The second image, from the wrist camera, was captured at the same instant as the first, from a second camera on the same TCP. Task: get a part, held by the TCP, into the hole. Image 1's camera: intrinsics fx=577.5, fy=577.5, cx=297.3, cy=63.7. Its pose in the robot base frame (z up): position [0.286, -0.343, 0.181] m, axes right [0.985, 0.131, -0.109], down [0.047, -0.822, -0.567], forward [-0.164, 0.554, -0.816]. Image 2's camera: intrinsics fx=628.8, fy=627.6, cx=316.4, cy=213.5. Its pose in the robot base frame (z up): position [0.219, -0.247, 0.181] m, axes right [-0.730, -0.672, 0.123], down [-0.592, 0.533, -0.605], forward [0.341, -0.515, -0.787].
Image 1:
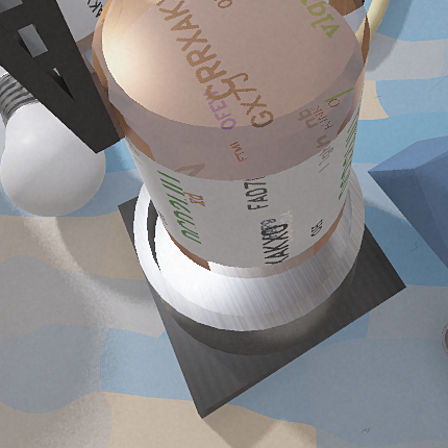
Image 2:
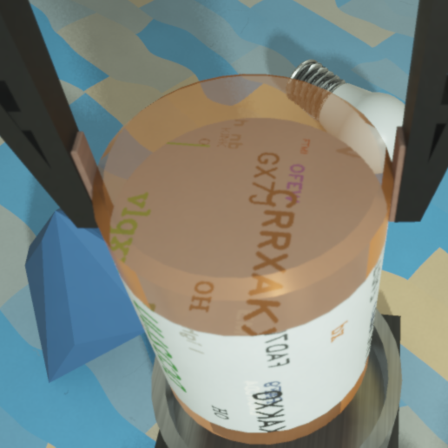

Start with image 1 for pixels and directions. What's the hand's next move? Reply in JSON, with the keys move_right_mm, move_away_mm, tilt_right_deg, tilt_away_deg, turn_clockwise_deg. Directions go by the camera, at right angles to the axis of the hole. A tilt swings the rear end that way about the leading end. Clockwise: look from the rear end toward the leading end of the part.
{"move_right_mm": -1.5, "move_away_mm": -0.2, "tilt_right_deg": 0, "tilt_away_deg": 0, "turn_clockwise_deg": 0}
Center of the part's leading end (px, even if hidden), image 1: (253, 187)
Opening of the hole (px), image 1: (250, 208)
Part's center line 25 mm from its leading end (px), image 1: (245, 130)
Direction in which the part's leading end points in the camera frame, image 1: [0.00, 0.62, 0.79]
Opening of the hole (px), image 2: (277, 368)
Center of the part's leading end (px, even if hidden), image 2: (268, 345)
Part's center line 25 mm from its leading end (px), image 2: (259, 283)
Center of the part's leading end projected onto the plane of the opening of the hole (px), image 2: (270, 367)
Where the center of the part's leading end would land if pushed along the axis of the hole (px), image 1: (256, 206)
